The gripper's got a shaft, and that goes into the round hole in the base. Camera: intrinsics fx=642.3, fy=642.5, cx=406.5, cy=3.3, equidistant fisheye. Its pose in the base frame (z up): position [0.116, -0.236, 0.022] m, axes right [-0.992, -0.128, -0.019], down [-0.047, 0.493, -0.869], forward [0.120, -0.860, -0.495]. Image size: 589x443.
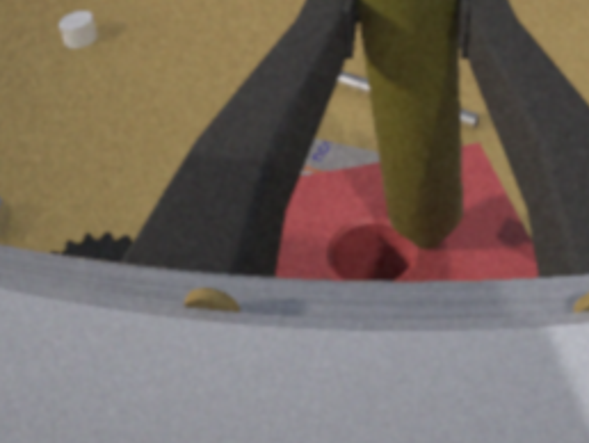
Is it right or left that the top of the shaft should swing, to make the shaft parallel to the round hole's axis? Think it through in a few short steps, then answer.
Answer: Tip at x=427, y=237
50 mm back along its center line: x=415, y=101
If it were straight, that would be at x=428, y=92
The difference has a component of 13.4 px left
At about 4.56 px/mm, that's 13.4 / 4.56 = 2.9 mm
Its top leans asin(2.9 / 50) = 3° that way, so its tip points right
=> Right
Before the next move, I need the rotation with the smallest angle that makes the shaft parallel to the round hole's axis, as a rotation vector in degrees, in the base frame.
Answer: [4, -3, 0]
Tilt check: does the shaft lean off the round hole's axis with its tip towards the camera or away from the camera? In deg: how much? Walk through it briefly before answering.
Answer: If it were straight, the shaft would be seen about 39° from end-on
It's seen about 36° from end-on
Its top leans 39 - 36 = 3° towards the camera, so its tip points away from the camera
=> Away, 3°
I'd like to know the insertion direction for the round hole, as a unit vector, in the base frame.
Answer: [0.00, 0.00, -1.00]
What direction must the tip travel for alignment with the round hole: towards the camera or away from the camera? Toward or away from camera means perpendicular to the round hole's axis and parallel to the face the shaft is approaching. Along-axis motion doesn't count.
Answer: Towards
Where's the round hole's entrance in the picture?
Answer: x=372, y=250
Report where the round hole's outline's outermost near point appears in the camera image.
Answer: x=372, y=283
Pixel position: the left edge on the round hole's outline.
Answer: x=331, y=251
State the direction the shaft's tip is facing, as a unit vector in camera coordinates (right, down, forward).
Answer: [0.07, 0.84, 0.54]
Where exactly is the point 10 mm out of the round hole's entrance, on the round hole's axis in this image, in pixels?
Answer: x=370, y=227
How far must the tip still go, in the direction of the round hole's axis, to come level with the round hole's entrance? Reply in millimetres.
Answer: 1.4 mm
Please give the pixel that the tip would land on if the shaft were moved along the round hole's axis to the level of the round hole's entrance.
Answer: x=427, y=240
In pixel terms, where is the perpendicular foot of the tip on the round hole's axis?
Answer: x=371, y=247
